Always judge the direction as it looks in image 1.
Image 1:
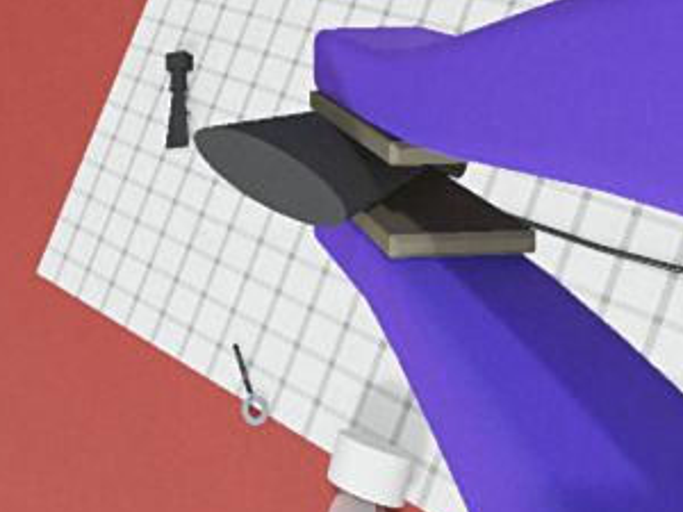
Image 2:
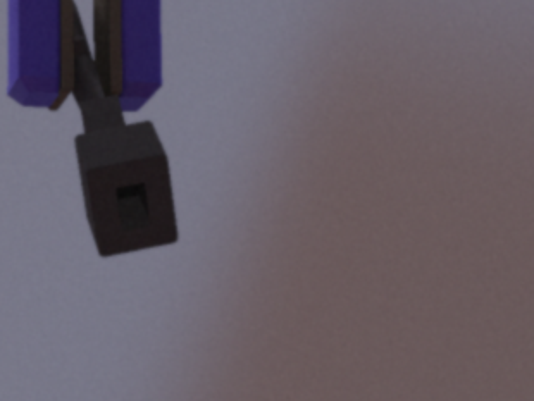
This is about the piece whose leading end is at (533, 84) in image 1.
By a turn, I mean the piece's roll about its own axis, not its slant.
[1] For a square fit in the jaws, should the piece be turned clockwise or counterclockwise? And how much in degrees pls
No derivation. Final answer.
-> counterclockwise, 15.8°
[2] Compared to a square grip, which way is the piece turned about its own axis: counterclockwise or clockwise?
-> clockwise
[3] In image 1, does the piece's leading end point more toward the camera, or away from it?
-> away
